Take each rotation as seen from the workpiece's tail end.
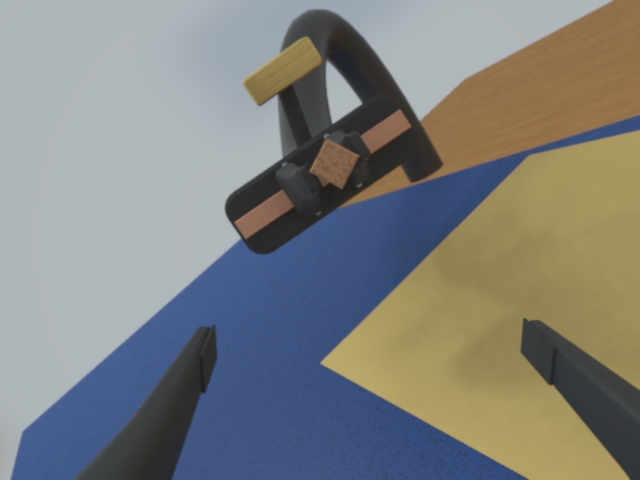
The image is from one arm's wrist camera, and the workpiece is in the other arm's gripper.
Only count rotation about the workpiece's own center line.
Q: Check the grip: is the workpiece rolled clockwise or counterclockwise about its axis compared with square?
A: Clockwise

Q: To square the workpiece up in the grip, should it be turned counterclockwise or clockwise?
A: Counterclockwise
